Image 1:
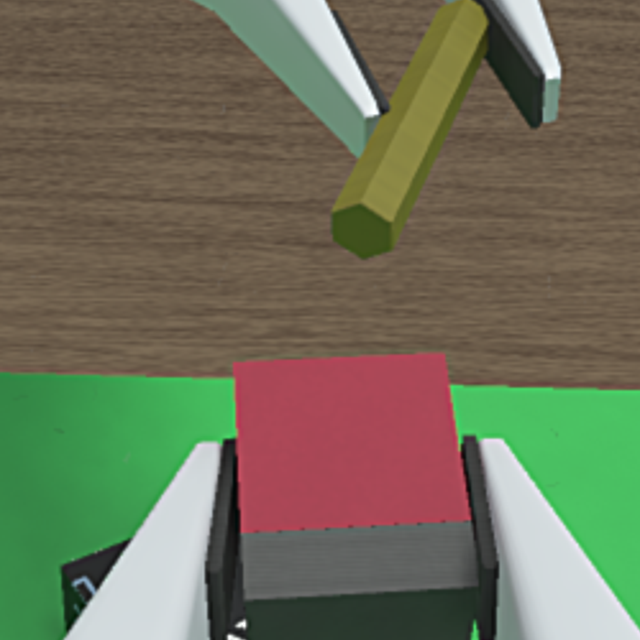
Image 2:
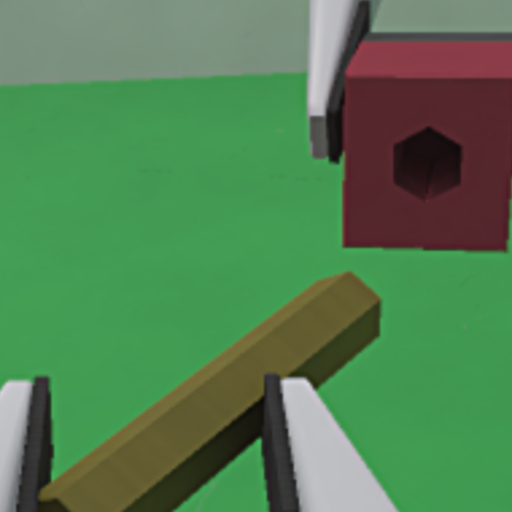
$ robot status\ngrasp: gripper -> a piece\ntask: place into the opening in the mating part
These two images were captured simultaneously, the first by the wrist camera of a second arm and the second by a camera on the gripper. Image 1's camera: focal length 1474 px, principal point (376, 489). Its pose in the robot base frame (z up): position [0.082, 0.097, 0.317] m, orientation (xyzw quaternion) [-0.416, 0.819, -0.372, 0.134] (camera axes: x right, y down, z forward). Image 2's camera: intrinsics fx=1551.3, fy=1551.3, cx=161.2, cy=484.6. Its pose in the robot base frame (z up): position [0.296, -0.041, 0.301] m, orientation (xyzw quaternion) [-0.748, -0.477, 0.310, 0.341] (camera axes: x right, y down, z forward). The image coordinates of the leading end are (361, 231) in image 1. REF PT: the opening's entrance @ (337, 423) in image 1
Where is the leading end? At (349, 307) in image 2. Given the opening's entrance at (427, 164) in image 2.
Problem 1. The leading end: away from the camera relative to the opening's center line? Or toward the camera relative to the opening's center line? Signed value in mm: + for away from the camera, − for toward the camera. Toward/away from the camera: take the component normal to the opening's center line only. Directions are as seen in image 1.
6.2
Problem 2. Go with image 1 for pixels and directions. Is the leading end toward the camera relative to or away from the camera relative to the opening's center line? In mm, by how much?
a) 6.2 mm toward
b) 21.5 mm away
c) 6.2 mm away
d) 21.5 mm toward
c
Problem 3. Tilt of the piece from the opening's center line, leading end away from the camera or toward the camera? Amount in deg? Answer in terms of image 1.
8 degrees toward
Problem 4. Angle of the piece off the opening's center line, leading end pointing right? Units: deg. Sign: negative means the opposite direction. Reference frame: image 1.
-22
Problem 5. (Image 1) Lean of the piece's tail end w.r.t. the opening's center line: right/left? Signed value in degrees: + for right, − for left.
22
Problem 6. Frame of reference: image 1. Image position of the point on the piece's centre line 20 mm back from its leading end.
(413, 128)
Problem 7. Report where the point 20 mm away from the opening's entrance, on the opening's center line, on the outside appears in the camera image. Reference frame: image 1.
(321, 264)
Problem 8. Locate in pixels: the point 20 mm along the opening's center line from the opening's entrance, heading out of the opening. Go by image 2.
(413, 218)
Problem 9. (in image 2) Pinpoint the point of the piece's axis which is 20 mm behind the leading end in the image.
(233, 400)
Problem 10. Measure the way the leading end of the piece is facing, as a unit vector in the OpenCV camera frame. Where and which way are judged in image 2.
[0.57, -0.47, 0.68]
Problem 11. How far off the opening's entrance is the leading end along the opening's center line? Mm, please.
30.1 mm
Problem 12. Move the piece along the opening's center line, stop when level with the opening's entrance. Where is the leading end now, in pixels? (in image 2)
(378, 215)
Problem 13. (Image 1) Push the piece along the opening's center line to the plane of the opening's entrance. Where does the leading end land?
(389, 458)
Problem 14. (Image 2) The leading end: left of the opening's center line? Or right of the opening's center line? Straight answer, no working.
Left
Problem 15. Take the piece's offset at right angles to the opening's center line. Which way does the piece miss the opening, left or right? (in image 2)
left
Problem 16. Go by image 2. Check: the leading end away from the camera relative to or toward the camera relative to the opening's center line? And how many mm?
6.7 mm away
